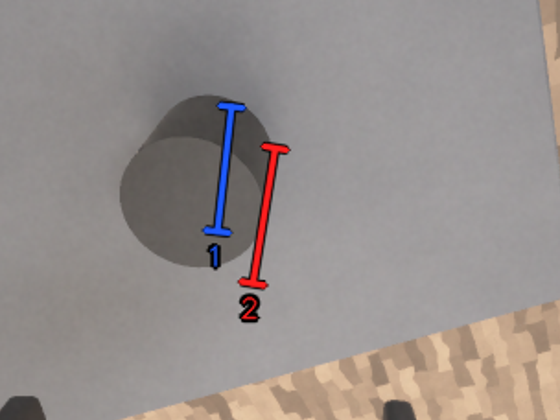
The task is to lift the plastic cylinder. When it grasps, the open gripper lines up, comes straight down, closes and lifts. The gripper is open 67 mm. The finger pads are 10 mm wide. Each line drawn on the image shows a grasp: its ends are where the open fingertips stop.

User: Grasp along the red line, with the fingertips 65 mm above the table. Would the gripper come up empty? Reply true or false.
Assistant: true
